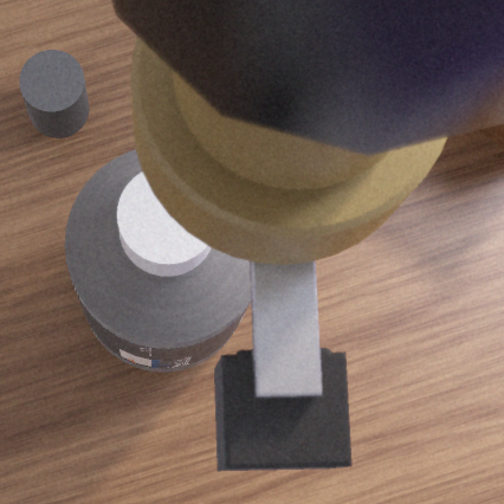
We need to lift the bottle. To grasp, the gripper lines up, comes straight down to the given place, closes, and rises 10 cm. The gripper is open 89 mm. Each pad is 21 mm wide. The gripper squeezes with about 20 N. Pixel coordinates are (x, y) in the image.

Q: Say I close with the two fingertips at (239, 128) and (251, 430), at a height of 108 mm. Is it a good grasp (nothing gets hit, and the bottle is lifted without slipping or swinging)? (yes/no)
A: no
